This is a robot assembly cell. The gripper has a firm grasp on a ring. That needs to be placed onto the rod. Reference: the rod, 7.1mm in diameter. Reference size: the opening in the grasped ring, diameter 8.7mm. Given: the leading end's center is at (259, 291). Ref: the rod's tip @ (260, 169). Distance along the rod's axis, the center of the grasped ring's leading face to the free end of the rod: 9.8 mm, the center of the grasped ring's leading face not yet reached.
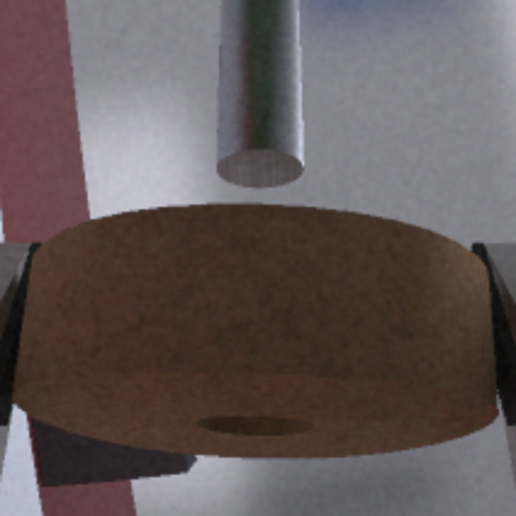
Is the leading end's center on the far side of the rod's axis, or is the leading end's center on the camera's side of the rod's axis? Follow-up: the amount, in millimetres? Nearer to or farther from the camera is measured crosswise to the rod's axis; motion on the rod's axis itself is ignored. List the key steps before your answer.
Leading end at (259, 291), rod at (260, 169)
Gap along the axis ≈ 9.8 mm
Pushed straight on, it lands at (259, 181)
Its miss has a component of 11.6 px away from the camera
Scale that way ≈ 5.34 px/mm
Offset = 11.6 / 5.34 = 2.2 mm
Final answer: far side, 2.2 mm
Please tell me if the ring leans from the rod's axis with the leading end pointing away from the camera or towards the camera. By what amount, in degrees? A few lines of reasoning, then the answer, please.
Leading end at (259, 291)
10 mm back along its center line: (254, 413)
If it were straight, that would be at (259, 413)
The difference has a component of 0.4 px away from the camera
At about 2.65 px/mm, that's 0.4 / 2.65 = 0.2 mm
Its back end leans asin(0.2 / 10) = 1° that way, so its leading end points towards the camera
Final answer: towards, 1°
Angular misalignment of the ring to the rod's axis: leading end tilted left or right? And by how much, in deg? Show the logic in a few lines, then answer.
Leading end at (259, 291)
10 mm back along its center line: (254, 413)
If it were straight, that would be at (259, 413)
The difference has a component of 4.5 px left
At about 13.63 px/mm, that's 4.5 / 13.63 = 0.3 mm
Its back end leans asin(0.3 / 10) = 2° that way, so its leading end points right
Final answer: right, 2°
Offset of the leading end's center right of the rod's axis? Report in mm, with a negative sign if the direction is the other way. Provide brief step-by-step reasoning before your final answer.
Leading end at (259, 291), rod at (260, 169)
Gap along the axis ≈ 9.8 mm
Pushed straight on, it lands at (259, 181)
Its miss has a component of 0.9 px left
Scale that way ≈ 12.2 px/mm
Offset = 0.9 / 12.2 = 0.1 mm
Final answer: -0.1
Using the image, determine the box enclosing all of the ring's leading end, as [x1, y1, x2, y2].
[32, 201, 487, 348]
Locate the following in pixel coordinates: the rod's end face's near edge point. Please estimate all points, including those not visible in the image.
(260, 149)
